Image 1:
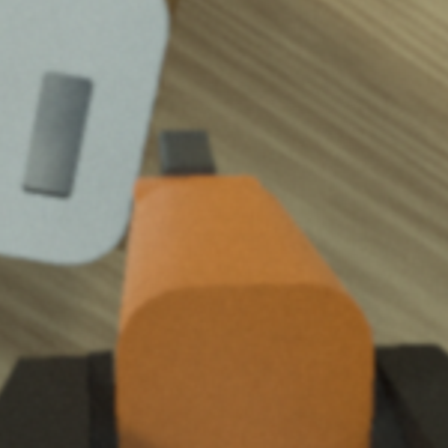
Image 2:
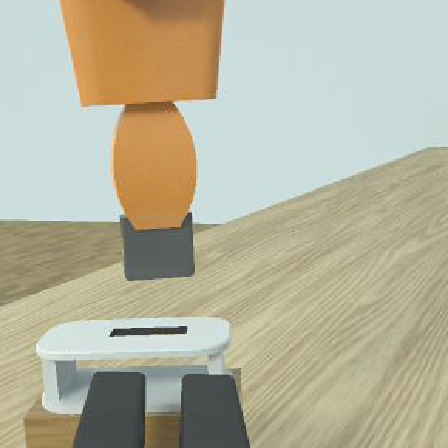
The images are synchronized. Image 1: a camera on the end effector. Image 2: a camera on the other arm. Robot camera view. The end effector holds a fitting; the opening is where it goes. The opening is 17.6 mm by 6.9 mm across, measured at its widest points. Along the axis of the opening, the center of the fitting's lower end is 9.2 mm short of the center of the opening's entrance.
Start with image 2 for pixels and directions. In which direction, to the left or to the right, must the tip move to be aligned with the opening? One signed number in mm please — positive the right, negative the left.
-3

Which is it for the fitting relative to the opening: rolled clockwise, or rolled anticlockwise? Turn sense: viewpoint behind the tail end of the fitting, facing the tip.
Anticlockwise

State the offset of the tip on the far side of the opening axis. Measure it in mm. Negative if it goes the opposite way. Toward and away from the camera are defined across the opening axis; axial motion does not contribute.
+17

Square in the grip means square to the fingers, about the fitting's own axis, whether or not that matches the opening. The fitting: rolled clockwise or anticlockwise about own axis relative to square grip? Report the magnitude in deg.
0.0°
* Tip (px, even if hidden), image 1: (183, 189)
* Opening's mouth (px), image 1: (57, 135)
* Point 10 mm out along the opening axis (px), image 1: (56, 159)
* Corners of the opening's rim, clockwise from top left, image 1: (43, 69), (94, 79), (70, 200), (21, 191)
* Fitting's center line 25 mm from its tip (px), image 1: (197, 261)
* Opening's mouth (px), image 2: (148, 331)
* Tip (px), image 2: (159, 276)
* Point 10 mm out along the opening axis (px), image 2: (145, 288)
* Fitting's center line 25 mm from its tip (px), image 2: (152, 173)
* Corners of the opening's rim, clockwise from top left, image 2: (113, 328), (188, 326), (186, 334), (108, 336)
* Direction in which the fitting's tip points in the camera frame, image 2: [0.05, 0.96, 0.28]
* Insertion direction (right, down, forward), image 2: [0.05, 0.96, 0.28]
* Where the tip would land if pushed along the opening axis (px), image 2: (161, 312)
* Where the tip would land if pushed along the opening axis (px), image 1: (178, 166)
